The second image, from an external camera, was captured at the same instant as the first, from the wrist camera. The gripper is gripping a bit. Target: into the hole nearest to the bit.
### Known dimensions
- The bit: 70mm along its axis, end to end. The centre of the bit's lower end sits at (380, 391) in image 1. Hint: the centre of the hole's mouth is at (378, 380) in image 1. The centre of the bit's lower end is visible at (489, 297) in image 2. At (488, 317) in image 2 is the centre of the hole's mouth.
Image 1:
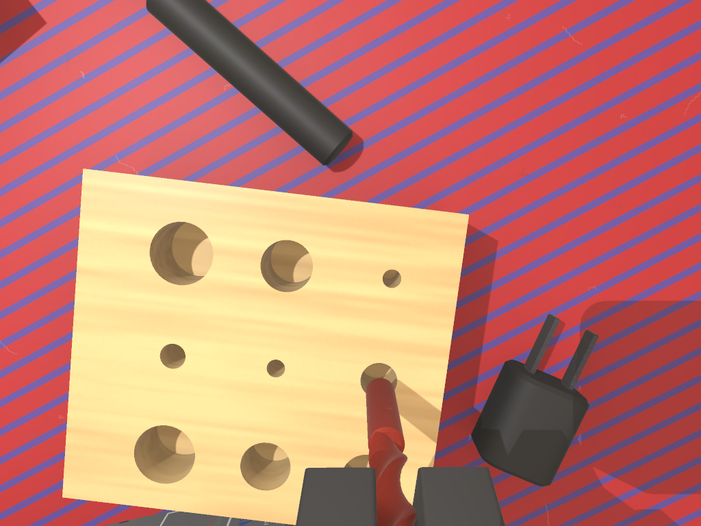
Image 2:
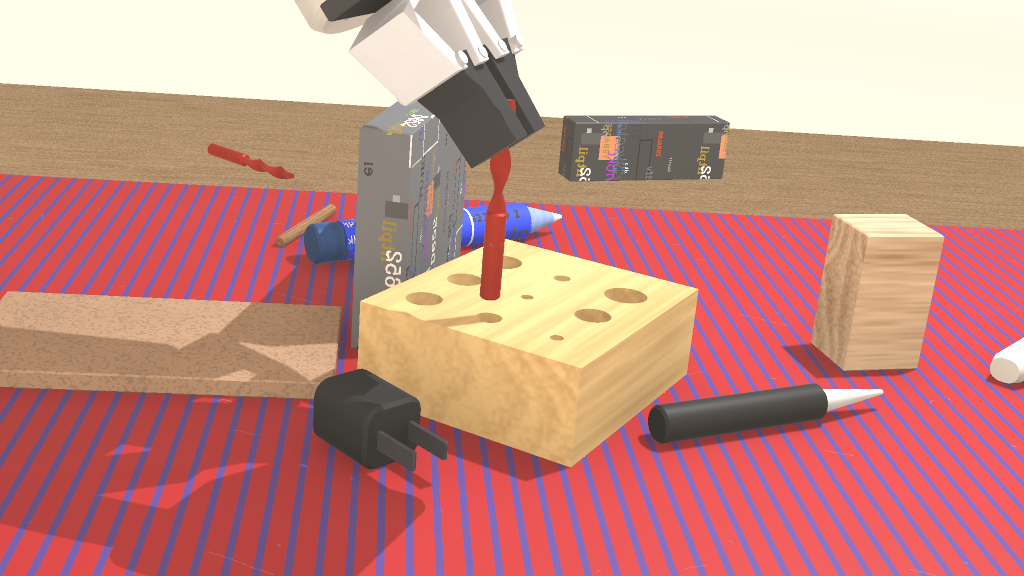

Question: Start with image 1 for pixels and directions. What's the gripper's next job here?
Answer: It's lined up and straight, so slide it straight in.
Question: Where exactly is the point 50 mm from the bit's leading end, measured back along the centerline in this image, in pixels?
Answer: (392, 497)
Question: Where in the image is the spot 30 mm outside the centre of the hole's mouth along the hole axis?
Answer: (384, 427)
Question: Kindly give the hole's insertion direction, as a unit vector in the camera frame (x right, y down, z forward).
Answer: [0.01, -0.11, 0.99]
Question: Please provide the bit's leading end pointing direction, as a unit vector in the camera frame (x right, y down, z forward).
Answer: [0.01, -0.11, 0.99]
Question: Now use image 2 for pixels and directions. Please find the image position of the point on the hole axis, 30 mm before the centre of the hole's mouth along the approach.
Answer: (495, 236)
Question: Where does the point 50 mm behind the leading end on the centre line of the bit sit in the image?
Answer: (500, 157)
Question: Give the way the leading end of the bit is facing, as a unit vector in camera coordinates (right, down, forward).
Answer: [-0.08, 0.94, 0.34]
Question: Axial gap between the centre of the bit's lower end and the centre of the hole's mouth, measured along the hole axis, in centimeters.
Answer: 0.7 cm
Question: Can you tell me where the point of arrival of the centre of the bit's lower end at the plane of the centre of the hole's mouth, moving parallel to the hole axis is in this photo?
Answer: (488, 317)
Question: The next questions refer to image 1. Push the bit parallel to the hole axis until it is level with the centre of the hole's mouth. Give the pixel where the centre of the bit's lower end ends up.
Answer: (379, 381)
